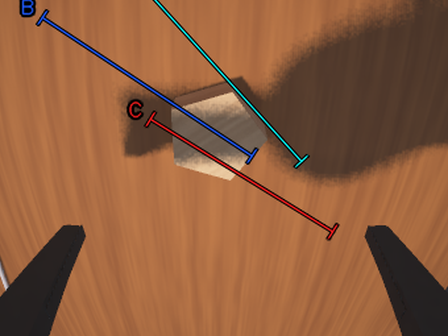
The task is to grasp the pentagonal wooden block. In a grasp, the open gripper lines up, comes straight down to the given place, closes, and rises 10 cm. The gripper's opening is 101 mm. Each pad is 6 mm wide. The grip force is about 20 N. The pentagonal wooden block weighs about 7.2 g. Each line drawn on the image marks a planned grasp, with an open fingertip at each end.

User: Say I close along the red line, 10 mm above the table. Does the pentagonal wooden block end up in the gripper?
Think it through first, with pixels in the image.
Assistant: Open fingertips: (150, 119) and (332, 231)
Way in: clear.
The fingers overlap it by 3 mm from their tips.
They only catch its edge, so the first finger pushes it aside.
Answer: No
